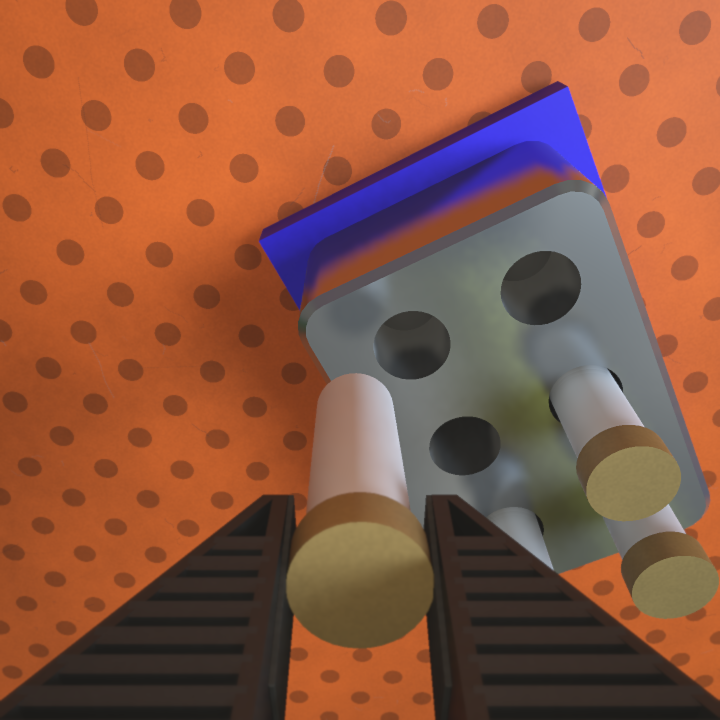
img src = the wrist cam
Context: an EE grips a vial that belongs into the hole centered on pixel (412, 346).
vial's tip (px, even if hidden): (355, 407)
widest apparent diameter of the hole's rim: 77 px
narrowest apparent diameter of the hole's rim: 68 px
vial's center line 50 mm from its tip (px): (359, 553)
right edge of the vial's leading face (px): (389, 404)
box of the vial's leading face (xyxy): [321, 375, 389, 438]
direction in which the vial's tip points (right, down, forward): [-0.02, -0.31, 0.95]
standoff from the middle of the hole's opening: 21.6 mm
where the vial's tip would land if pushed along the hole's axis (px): (354, 355)
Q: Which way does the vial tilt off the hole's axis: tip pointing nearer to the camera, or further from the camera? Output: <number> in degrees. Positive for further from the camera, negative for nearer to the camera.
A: +10
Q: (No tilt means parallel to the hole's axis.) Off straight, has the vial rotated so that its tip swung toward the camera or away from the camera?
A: Away from the camera
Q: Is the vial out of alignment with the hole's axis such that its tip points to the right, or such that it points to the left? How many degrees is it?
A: left, 1 deg
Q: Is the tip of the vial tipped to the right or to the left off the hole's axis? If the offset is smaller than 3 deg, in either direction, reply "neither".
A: neither
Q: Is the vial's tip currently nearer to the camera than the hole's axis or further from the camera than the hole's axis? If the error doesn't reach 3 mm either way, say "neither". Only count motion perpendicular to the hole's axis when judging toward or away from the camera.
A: neither
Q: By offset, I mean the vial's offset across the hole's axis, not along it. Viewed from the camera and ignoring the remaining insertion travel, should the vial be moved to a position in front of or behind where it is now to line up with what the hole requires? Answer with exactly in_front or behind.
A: in_front
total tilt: 10 deg
